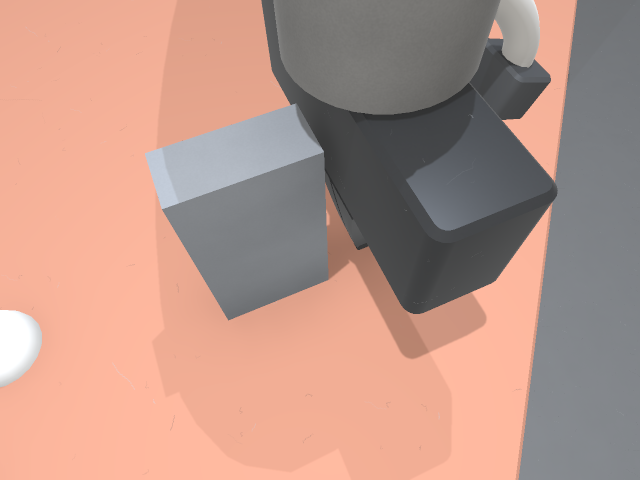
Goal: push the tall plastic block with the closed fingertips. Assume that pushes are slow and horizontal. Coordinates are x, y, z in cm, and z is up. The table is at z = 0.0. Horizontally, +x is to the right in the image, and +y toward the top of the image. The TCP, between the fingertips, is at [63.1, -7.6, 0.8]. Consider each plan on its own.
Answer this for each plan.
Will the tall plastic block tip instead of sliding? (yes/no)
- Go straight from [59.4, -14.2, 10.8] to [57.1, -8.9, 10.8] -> yes
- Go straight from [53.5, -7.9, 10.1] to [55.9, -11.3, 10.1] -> yes
